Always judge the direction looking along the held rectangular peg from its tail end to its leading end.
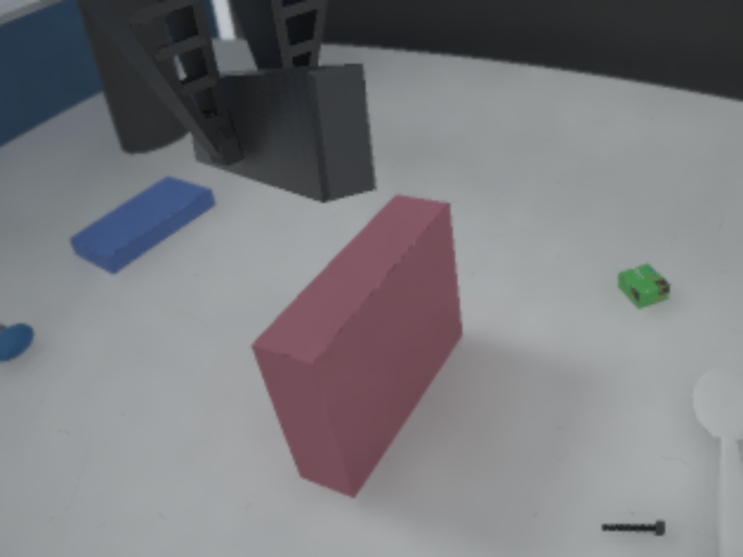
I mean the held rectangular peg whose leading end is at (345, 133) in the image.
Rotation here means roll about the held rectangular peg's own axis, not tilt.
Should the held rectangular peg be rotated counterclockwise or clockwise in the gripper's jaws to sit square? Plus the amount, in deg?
clockwise, 10°

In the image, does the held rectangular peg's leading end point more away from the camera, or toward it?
toward

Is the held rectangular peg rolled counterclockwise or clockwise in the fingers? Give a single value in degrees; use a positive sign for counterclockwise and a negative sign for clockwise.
10
